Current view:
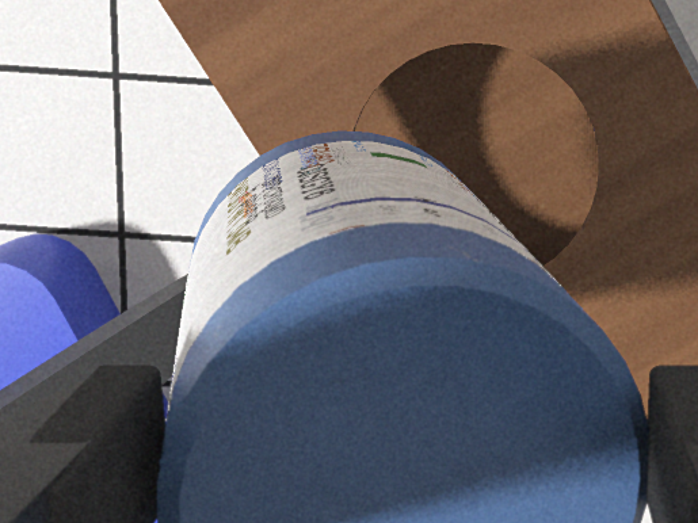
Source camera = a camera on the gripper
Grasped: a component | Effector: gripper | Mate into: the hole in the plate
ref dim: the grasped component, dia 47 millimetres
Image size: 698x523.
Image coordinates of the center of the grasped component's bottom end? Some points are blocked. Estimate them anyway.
(345, 278)
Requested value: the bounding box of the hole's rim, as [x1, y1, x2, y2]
[348, 44, 599, 290]
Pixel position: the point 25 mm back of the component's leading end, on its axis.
(363, 332)
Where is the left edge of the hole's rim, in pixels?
(348, 171)
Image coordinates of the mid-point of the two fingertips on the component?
(407, 431)
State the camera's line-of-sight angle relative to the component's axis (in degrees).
18
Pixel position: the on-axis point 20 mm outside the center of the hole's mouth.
(471, 194)
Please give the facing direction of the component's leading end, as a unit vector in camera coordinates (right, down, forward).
[-0.23, -0.28, 0.93]
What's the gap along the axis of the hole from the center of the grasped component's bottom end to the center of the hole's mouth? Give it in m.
Unclear when looking along the axis: probably 0.0380 to 0.0590 m. A look from the side would help.
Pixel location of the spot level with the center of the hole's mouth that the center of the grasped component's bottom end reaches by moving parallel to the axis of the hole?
(375, 216)
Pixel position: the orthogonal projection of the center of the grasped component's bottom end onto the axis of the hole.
(466, 223)
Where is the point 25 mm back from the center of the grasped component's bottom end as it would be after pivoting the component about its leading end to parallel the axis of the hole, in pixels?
(319, 333)
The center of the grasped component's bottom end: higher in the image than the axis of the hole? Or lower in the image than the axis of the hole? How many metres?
0.0088 m lower
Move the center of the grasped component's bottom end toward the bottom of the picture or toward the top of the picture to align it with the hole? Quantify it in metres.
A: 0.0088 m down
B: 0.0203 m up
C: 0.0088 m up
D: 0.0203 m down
C
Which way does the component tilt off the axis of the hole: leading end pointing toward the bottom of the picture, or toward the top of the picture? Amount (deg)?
0°
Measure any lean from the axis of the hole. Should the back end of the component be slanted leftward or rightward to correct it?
It should be slanted leftward.
